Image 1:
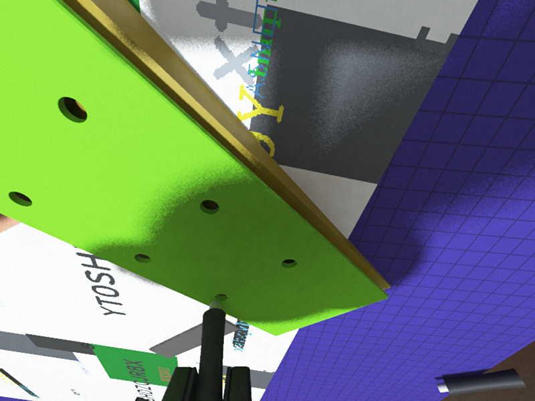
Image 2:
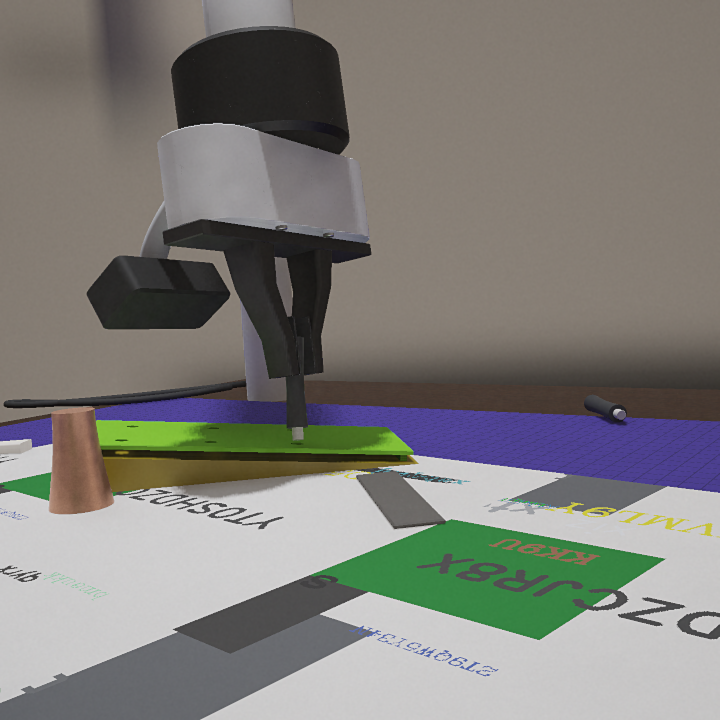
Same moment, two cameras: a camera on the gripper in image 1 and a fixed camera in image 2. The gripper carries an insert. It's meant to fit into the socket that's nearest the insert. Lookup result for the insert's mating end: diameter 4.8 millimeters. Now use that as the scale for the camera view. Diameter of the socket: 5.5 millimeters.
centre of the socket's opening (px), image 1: [221, 297]
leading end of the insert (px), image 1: [215, 304]
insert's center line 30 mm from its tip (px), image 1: [209, 383]
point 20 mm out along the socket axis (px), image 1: [213, 349]
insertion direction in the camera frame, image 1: [0.00, -0.65, 0.76]
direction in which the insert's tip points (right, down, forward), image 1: [-0.14, -0.46, 0.88]
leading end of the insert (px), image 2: [298, 439]
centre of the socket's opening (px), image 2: [297, 443]
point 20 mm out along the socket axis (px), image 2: [299, 398]
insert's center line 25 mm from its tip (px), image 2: [295, 382]
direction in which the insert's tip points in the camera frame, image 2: [0.07, 0.98, -0.17]
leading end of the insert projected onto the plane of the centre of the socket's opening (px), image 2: [297, 445]
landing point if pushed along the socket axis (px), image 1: [215, 299]
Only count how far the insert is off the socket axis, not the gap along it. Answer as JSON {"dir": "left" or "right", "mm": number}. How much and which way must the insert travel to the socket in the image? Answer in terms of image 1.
{"dir": "right", "mm": 2.2}
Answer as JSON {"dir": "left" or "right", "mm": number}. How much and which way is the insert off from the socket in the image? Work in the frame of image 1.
{"dir": "left", "mm": 2.2}
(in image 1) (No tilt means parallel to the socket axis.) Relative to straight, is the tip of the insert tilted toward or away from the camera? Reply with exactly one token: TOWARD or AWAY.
AWAY
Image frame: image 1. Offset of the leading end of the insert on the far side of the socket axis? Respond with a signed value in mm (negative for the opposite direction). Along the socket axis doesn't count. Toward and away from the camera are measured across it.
2.8
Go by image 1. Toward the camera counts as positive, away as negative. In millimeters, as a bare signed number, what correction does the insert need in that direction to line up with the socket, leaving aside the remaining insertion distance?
2.8
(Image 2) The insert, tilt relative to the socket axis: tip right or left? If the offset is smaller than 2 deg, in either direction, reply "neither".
right
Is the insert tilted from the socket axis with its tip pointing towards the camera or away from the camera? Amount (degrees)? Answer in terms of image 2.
towards, 14 deg
